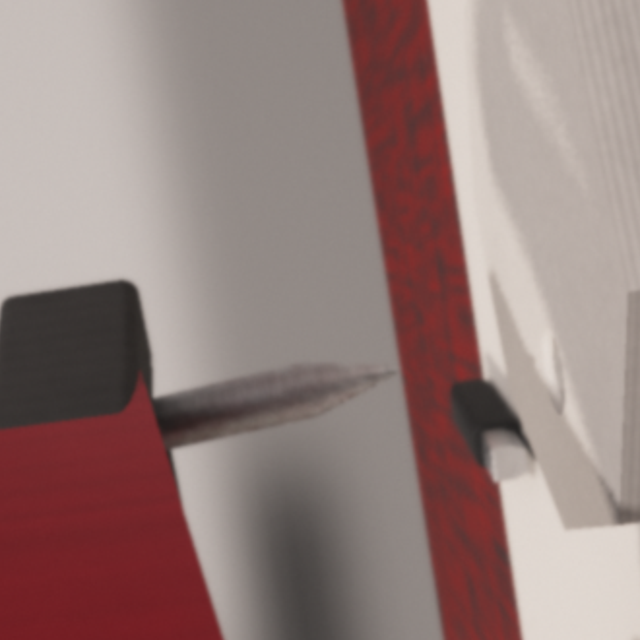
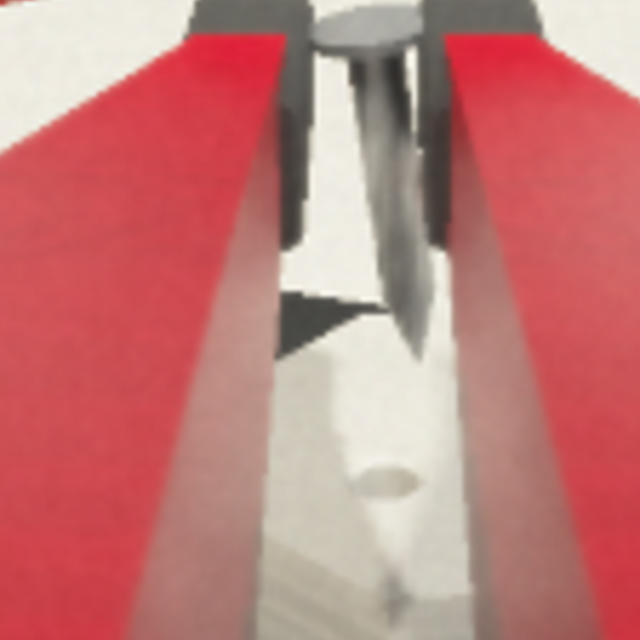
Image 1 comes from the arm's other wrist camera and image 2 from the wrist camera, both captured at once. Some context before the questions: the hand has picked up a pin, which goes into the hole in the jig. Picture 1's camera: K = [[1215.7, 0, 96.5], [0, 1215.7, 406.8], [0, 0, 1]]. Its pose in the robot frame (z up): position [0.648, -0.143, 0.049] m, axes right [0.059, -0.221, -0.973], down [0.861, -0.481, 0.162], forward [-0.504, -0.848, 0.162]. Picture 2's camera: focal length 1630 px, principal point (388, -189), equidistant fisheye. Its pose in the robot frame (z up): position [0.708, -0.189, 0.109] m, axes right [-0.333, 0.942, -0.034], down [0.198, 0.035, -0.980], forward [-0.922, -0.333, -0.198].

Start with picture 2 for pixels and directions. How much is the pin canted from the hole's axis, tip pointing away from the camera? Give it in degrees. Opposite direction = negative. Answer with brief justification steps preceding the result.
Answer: Tip at (418, 361)
20 mm back along its center line: (386, 136)
If it were straight, that would be at (411, 135)
The difference has a component of 1.1 px farther from the camera
At about 5.08 px/mm, that's 1.1 / 5.08 = 0.2 mm
Its back end leans asin(0.2 / 20) = 1° that way, so its tip points closer to the camera
Answer: -1
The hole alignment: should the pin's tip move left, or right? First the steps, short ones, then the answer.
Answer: Tip at (418, 361), hole at (385, 477)
Gap along the axis ≈ 11.8 mm
Pushed straight in, it lands at (422, 479)
Its miss has a component of 37.0 px right
Scale that way ≈ 11.97 px/mm
Offset = 37.0 / 11.97 = 3.1 mm
Answer: left
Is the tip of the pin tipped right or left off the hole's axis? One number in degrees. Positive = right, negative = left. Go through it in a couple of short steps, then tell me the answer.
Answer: Tip at (418, 361)
20 mm back along its center line: (386, 136)
If it were straight, that would be at (411, 135)
The difference has a component of 24.7 px left
At about 13.18 px/mm, that's 24.7 / 13.18 = 1.9 mm
Its back end leans asin(1.9 / 20) = 5° that way, so its tip points right
Answer: 5
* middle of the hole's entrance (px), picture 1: (552, 370)
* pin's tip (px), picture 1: (396, 369)
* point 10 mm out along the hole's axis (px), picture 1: (421, 391)
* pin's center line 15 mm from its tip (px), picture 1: (208, 412)
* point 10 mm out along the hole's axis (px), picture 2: (380, 377)
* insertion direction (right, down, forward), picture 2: [0.03, 0.98, 0.20]
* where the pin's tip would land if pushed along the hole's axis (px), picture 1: (554, 343)
